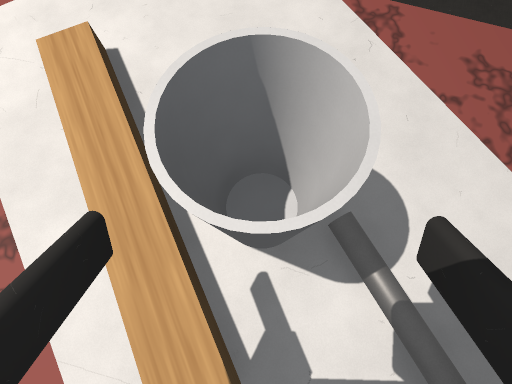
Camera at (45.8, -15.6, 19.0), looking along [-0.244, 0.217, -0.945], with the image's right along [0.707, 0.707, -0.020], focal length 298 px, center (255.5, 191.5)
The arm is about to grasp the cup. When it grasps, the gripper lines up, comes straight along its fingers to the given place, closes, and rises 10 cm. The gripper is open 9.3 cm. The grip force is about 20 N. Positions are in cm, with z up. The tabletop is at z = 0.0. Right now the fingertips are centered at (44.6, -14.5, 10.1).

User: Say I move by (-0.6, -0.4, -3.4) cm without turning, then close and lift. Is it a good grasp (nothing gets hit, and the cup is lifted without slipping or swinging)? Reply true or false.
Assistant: false

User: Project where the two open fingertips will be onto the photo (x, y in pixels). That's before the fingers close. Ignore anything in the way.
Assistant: (132, 247) and (359, 252)

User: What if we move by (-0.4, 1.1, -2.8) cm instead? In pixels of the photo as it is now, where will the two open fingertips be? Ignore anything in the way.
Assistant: (160, 221) and (393, 225)

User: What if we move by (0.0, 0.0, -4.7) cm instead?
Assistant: (160, 255) and (367, 258)

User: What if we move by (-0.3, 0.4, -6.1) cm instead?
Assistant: (170, 248) and (357, 252)

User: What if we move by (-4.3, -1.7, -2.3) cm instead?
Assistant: (39, 201) and (272, 204)

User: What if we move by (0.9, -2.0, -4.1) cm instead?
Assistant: (131, 304) and (359, 310)

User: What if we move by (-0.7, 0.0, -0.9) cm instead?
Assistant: (111, 226) and (389, 230)
